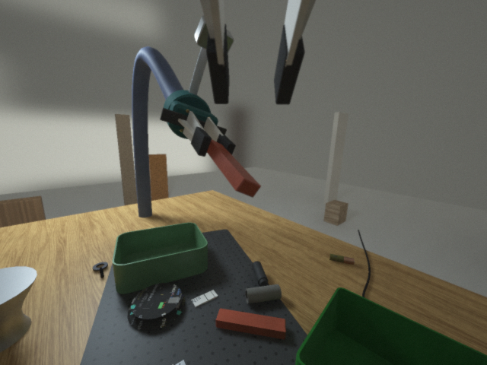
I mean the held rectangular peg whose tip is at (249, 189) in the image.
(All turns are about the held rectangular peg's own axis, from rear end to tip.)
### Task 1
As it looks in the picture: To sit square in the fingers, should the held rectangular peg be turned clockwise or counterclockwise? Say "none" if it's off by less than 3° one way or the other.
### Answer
Counterclockwise
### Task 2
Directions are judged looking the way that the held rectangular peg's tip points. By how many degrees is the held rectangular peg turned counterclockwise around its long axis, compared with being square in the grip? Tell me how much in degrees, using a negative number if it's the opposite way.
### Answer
12
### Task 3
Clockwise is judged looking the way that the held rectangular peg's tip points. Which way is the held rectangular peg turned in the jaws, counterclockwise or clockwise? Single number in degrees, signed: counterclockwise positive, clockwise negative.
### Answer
12
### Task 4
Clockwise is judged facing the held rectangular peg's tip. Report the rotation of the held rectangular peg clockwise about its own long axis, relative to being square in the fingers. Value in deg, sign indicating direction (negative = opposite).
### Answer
12
